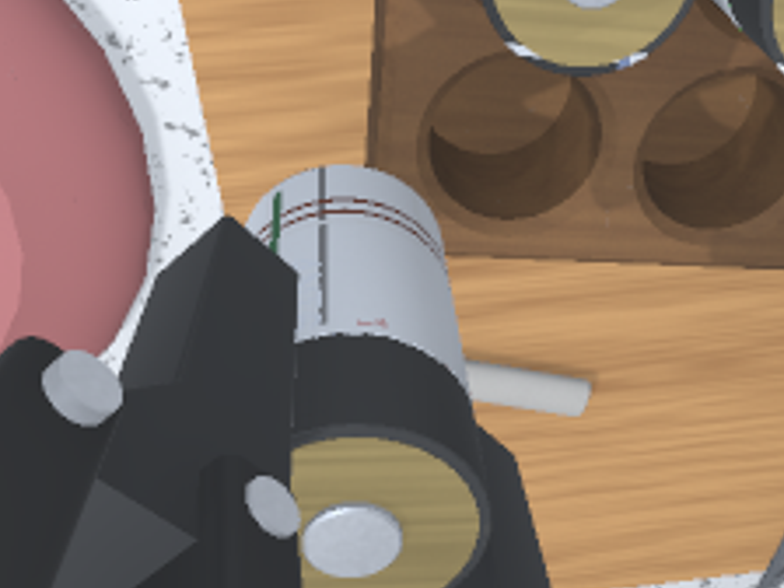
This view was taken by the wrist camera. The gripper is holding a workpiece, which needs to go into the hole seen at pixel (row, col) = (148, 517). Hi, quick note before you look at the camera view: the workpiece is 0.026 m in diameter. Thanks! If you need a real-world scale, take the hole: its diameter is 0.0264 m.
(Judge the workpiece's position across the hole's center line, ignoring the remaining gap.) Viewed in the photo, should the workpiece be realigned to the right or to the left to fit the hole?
Right
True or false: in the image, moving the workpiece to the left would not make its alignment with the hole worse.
False
